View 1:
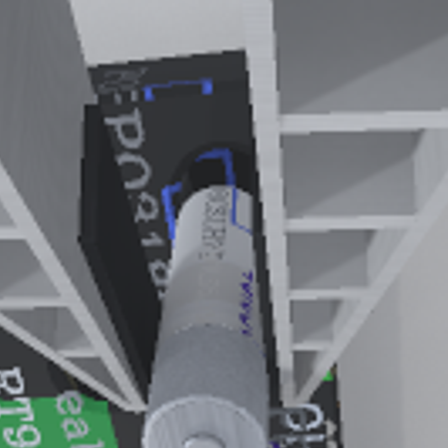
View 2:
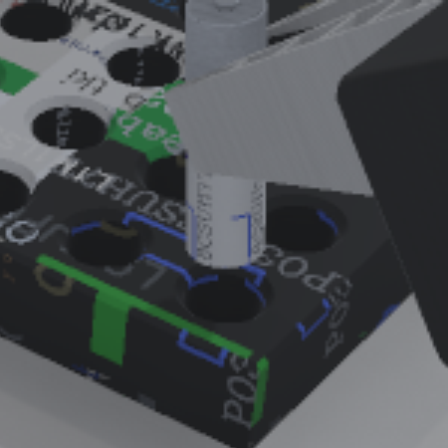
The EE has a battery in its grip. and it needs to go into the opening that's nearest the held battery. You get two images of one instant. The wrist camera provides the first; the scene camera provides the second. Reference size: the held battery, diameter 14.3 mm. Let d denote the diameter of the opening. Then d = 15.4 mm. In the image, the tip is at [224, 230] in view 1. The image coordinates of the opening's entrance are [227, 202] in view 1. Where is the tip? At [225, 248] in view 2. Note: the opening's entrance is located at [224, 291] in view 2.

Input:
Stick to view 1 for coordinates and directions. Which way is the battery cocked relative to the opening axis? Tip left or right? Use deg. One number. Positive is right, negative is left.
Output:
-1

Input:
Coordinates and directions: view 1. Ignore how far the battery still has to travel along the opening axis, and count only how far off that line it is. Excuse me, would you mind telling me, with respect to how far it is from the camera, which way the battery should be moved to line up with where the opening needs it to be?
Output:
Nearer the camera

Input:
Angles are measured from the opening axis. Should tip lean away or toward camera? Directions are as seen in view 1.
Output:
away

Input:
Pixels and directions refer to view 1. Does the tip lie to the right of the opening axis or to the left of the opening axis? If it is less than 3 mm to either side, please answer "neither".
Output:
neither
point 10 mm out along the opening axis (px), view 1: [223, 226]
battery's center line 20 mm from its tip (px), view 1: [217, 303]
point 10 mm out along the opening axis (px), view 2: [229, 249]
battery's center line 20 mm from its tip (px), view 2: [225, 154]
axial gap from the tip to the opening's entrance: 9.7 mm
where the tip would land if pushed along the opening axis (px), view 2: [220, 289]
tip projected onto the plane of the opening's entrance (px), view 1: [227, 207]

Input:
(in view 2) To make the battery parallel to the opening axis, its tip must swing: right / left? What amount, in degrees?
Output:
6° left
